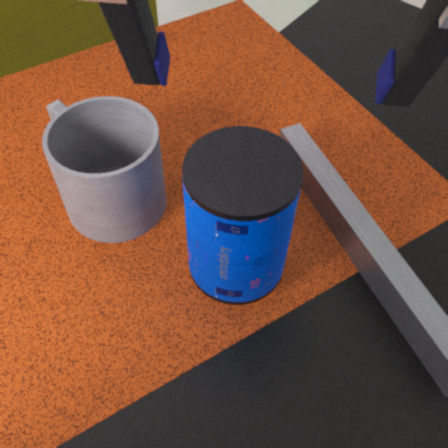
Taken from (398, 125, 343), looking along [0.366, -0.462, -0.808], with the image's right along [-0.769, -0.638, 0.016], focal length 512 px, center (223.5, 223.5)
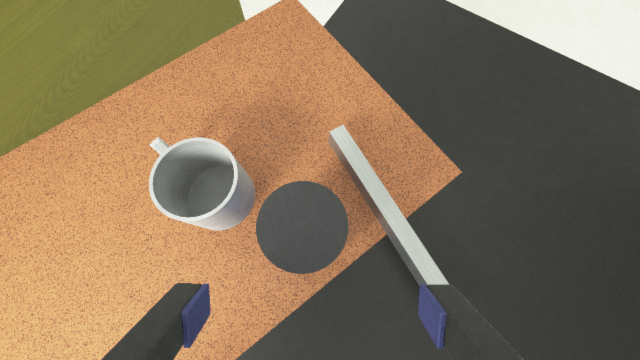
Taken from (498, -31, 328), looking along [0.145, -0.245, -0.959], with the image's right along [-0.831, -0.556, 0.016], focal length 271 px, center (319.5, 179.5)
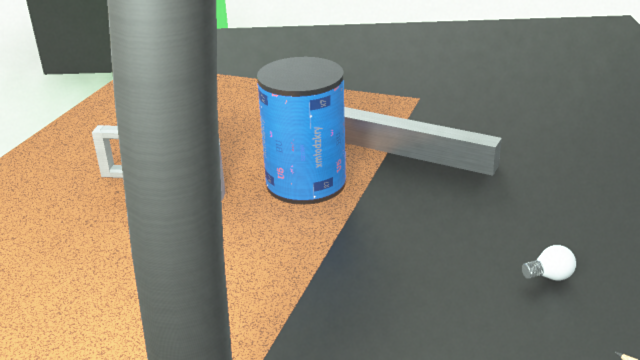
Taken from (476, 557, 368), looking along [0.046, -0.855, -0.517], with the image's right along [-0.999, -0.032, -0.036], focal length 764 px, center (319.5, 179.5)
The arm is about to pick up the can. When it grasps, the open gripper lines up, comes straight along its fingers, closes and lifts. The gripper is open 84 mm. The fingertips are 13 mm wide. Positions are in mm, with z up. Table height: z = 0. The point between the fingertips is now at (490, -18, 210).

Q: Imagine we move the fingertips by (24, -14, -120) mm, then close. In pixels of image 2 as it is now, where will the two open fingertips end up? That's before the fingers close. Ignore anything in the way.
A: (251, 247) and (350, 248)

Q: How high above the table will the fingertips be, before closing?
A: 89 mm

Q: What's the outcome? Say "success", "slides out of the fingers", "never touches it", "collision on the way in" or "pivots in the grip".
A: success

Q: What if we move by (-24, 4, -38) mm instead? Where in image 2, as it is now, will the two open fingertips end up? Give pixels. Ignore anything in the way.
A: (268, 323) and (429, 324)

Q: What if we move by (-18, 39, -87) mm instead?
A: (241, 349) and (367, 349)

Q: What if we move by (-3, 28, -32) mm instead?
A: (202, 345) and (374, 345)

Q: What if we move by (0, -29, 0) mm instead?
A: (254, 238) and (449, 239)
